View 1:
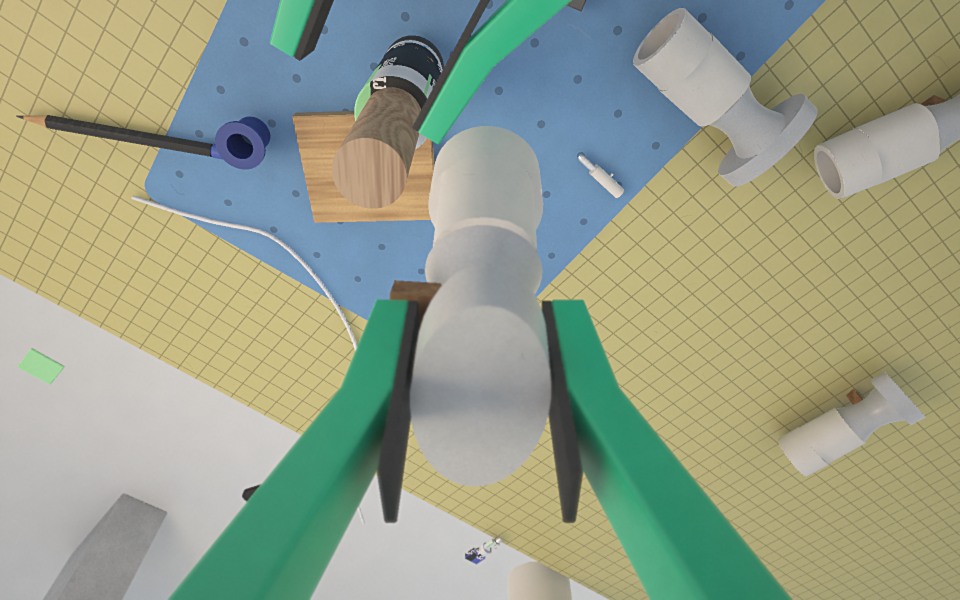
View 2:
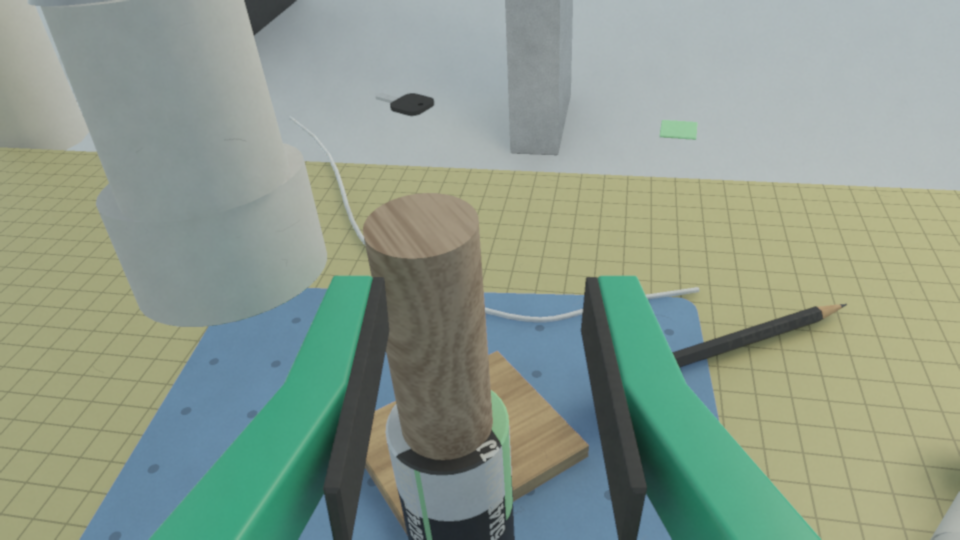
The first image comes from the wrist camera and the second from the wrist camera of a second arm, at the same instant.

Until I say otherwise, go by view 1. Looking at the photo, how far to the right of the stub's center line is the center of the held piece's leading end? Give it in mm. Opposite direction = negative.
31.9
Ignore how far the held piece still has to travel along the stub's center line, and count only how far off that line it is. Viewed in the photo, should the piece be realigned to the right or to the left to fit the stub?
Left
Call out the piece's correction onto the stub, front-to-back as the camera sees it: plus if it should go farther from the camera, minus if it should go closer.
+9.1 mm
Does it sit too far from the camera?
No.
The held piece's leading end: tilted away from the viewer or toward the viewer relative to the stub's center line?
Toward
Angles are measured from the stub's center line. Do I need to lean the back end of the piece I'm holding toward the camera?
Yes.
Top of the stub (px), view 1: [369, 174]
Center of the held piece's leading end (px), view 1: [486, 175]
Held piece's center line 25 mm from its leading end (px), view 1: [485, 227]
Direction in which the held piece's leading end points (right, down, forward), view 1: [0.02, -0.66, 0.75]
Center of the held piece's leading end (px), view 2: [235, 274]
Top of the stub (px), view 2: [420, 223]
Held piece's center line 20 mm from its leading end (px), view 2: [196, 155]
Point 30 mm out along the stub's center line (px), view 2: [399, 62]
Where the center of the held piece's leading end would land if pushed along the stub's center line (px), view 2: [242, 294]
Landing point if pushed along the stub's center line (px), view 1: [486, 170]
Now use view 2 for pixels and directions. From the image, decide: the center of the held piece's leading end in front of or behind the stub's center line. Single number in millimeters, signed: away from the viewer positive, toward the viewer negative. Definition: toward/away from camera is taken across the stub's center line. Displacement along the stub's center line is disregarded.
-9.4
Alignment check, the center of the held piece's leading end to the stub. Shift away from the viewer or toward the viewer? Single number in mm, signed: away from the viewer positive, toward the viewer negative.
9.4
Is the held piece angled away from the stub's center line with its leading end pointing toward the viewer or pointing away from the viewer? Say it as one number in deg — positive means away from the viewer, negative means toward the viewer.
-8
